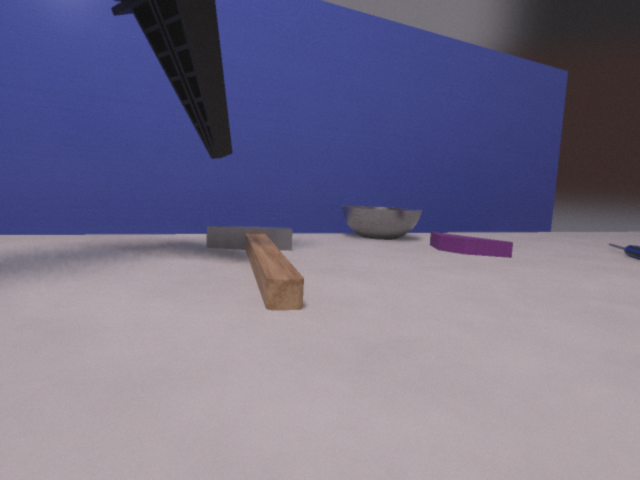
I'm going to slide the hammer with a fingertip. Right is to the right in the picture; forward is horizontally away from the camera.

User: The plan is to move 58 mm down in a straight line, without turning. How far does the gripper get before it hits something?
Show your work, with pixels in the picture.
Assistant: Path of the gripper's tip: (222, 156) to (220, 230)
Height above the table: 83 mm to 24 mm
Nothing is in the way.
Answer: All the way
